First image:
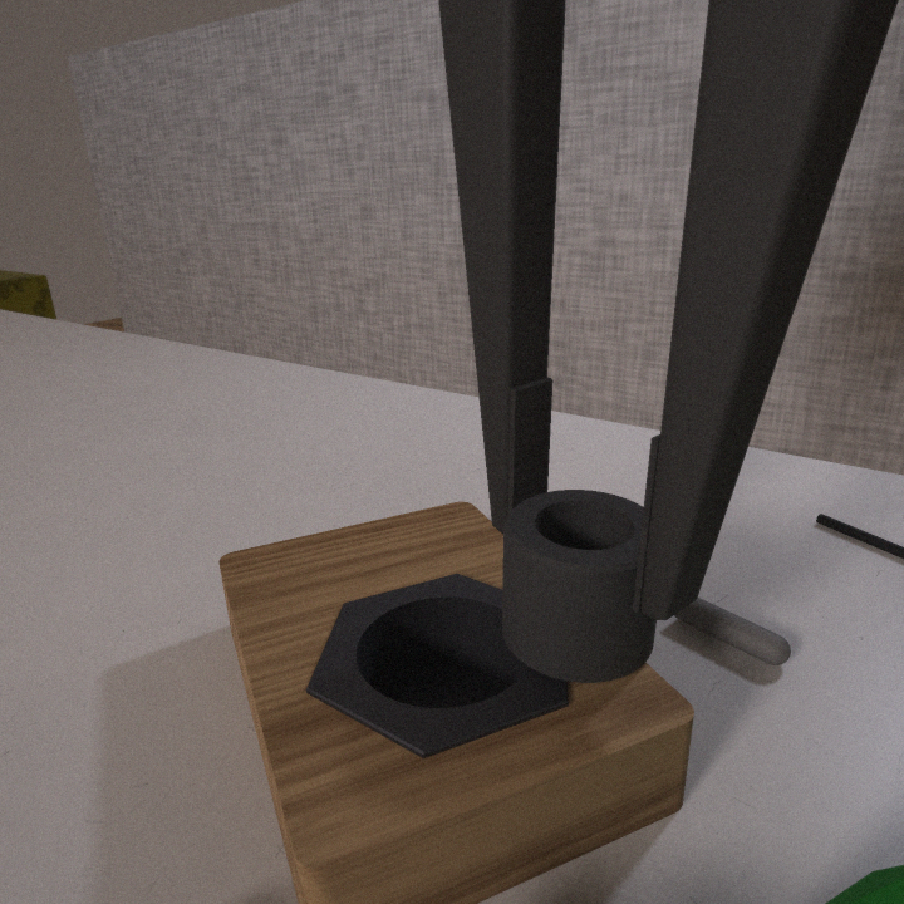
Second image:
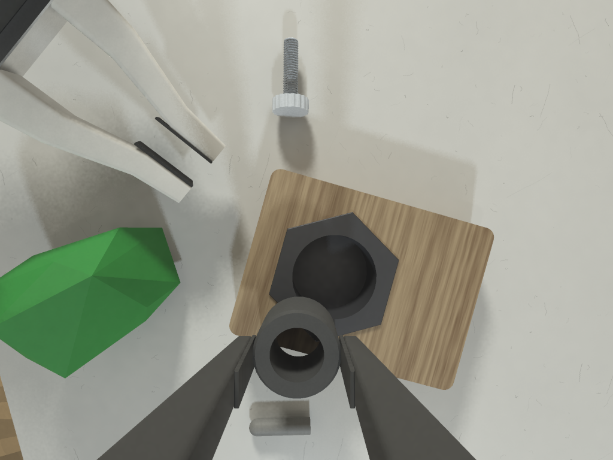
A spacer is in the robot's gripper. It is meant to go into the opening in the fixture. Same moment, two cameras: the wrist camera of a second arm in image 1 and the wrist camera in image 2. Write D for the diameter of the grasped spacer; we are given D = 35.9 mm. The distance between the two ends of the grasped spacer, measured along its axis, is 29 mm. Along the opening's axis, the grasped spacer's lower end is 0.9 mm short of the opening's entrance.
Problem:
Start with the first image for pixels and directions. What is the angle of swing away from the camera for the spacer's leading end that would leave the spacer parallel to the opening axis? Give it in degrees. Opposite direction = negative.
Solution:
-2

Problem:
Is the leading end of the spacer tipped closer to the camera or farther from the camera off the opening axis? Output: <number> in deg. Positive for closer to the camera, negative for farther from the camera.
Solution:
-2

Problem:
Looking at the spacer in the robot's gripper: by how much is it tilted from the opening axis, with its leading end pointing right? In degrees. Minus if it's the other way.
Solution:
-1

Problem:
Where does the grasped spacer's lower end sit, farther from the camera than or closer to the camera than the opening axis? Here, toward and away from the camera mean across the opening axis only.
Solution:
Farther

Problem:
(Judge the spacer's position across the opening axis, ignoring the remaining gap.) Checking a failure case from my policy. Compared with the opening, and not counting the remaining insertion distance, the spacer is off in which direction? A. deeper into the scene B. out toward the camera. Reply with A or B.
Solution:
A
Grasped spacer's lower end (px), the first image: (576, 630)
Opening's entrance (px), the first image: (443, 646)
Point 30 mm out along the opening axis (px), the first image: (438, 534)
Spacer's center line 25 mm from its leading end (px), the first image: (583, 540)
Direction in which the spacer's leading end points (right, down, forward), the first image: [0.01, 0.91, 0.41]
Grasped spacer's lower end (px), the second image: (298, 333)
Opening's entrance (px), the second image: (334, 277)
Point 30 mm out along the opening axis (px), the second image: (343, 287)
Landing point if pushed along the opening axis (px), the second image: (298, 333)
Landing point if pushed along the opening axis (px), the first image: (576, 633)
